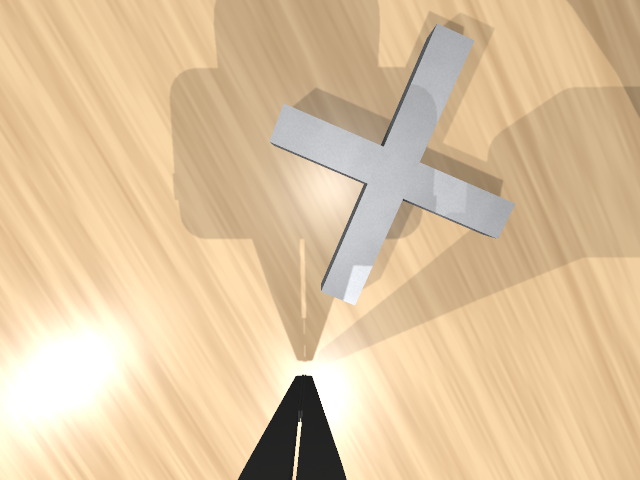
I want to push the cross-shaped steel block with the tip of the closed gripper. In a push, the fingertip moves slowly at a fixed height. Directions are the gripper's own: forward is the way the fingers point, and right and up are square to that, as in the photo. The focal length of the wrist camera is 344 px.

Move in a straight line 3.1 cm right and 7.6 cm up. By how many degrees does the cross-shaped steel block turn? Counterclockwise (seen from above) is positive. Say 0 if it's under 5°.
0

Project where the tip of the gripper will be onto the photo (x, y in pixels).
(365, 235)

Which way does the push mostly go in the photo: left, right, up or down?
up

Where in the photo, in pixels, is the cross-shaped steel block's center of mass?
(390, 173)

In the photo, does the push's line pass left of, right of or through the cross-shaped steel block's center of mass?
Through it
